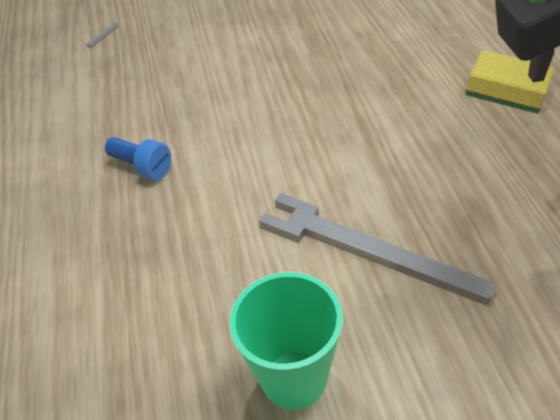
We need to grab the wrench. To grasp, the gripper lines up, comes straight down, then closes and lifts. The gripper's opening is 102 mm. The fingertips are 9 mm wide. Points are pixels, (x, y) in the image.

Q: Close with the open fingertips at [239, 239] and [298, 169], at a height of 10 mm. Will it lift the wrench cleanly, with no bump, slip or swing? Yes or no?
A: No
